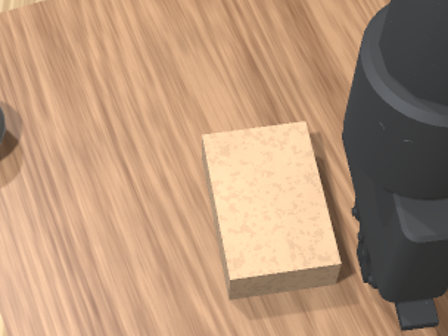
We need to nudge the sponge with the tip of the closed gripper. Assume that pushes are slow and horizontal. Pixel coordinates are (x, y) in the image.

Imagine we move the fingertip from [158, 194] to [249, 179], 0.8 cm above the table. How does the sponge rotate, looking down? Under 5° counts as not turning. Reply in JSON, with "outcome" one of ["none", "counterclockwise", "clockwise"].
{"outcome": "clockwise"}
